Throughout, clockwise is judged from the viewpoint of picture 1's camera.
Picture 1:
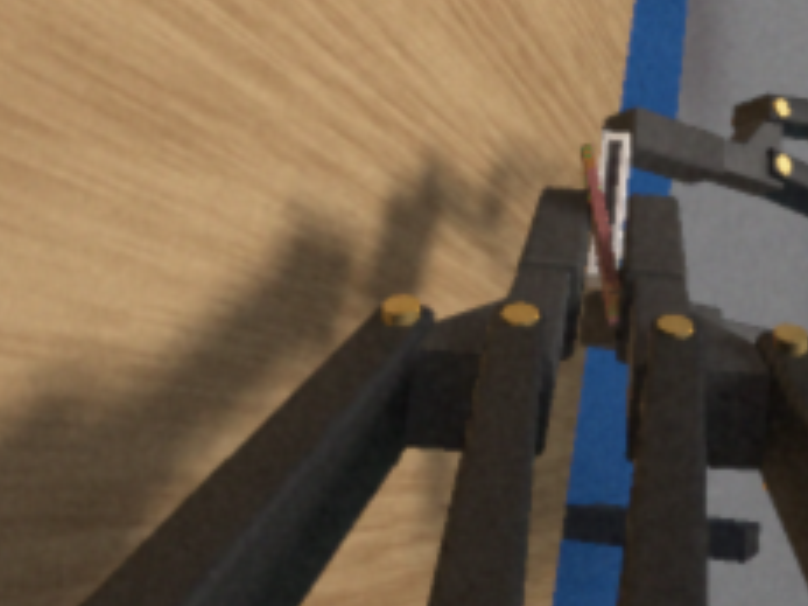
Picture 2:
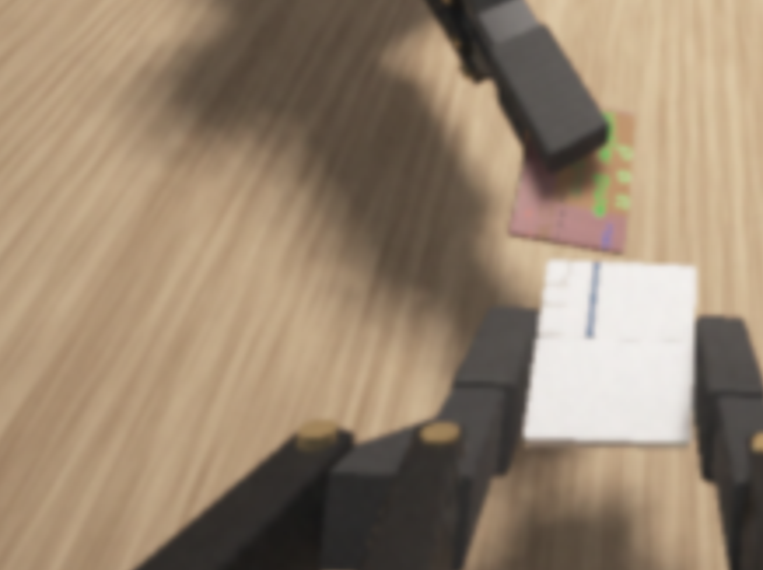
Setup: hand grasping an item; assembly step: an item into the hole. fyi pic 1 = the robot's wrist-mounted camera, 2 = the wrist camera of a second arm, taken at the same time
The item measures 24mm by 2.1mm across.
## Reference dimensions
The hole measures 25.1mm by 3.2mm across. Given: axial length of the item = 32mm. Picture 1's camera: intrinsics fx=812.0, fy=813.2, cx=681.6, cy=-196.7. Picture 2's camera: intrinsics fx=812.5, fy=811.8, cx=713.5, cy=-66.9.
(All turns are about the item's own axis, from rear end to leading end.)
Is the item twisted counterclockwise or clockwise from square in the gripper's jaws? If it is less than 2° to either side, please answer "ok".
Counterclockwise
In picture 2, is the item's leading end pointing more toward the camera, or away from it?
Toward
